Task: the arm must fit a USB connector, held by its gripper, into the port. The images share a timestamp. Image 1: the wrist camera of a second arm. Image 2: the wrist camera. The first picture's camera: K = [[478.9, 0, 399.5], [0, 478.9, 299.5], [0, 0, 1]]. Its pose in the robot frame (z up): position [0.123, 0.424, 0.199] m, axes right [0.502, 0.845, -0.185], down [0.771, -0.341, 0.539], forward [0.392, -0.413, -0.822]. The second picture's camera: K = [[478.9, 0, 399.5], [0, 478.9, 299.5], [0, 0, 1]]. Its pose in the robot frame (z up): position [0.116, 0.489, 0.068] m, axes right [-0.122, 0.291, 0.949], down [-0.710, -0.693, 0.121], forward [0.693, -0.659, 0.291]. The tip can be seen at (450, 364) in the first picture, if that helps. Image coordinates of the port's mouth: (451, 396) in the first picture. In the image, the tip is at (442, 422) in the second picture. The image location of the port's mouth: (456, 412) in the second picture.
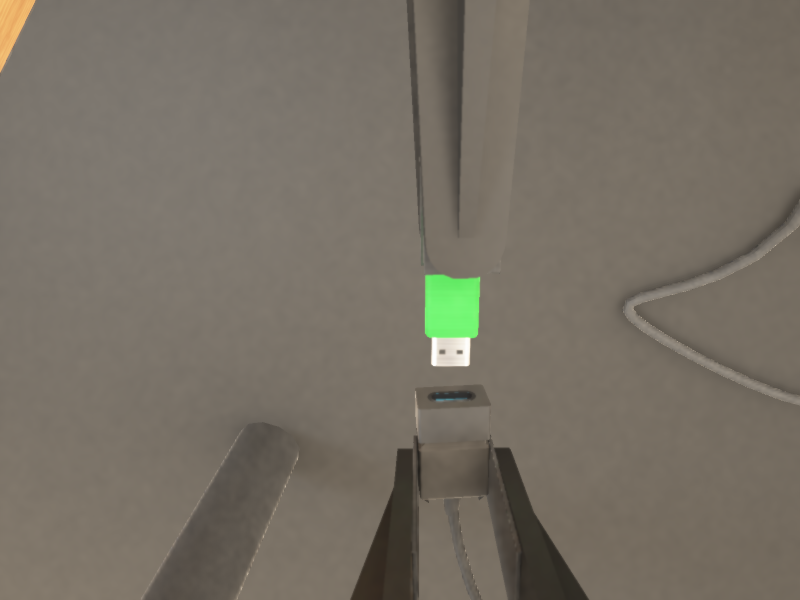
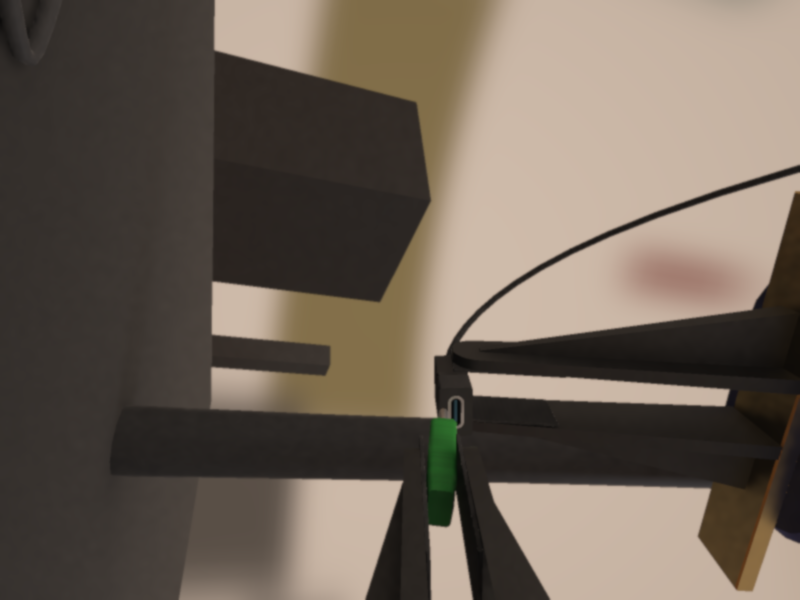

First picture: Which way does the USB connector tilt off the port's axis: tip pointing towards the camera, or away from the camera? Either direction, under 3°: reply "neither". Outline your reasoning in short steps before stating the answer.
Tip at (450, 364)
10 mm back along its center line: (451, 320)
If it were straight, that would be at (450, 321)
The difference has a component of 1.8 px away from the camera
At about 1.71 px/mm, that's 1.8 / 1.71 = 1.1 mm
Its tail end leans asin(1.1 / 10) = 6° that way, so its tip points towards the camera
So: Towards
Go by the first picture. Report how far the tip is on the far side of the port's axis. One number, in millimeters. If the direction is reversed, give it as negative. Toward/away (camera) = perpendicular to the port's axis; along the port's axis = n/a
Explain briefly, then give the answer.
The first picture: tip at (450, 364), port at (451, 396)
The second picture: tip at (442, 422), port at (456, 412)
Let g be the gap along the axis, d the offset away from the first picture's camera, and s the offset to the right in the first picture
s ≈ -0.3 mm
In the first picture it looks 6.7 mm out along the axis: 0.87 g + 0.5 d = 6.7
In the second picture it looks -4.0 mm across the axis (right is positive): -0.95 d + 0.32 s = -4.0
Solving: g = 5.3 mm, d = 4.1 mm
So: 4.1
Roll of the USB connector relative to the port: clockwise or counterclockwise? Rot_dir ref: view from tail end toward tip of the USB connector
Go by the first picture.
Clockwise
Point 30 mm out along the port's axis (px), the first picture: (451, 257)
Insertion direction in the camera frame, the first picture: [0.03, 0.95, 0.32]
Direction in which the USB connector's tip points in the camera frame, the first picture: [0.00, 0.98, 0.22]
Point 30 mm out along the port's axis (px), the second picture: (471, 484)
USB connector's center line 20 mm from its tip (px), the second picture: (441, 467)
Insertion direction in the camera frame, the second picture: [0.00, -0.29, 0.96]
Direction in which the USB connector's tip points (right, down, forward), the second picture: [0.10, -0.26, 0.96]
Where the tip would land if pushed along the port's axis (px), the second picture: (441, 411)
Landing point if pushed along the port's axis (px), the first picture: (450, 386)
